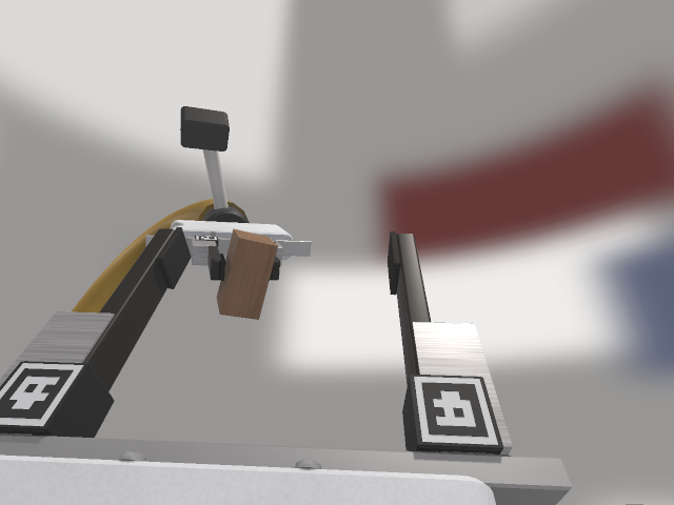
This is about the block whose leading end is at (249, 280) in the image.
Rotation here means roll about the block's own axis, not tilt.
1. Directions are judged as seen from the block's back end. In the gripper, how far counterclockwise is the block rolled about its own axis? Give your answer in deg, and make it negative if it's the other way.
11
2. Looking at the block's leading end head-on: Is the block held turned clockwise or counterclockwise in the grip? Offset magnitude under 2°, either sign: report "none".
Clockwise
